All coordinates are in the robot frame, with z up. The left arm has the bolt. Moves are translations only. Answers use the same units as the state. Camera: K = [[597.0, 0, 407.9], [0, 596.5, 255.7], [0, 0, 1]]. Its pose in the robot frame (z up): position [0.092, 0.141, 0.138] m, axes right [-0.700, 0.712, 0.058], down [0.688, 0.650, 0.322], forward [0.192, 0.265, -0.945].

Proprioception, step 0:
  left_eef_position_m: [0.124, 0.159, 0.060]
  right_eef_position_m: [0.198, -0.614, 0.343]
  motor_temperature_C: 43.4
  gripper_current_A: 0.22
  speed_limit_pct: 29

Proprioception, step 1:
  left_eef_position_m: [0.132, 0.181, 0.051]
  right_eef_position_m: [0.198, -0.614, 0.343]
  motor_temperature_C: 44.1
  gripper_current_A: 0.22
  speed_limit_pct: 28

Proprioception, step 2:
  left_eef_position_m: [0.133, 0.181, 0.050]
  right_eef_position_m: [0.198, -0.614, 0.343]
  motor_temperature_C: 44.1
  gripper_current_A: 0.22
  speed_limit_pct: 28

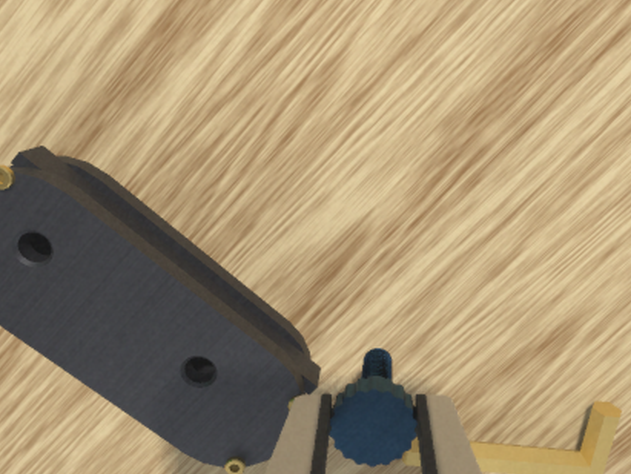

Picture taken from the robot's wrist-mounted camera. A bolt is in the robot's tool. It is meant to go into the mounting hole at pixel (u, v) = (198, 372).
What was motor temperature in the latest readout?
44.1 C

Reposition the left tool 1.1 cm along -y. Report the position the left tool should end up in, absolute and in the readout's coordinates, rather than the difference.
[0.133, 0.170, 0.050]
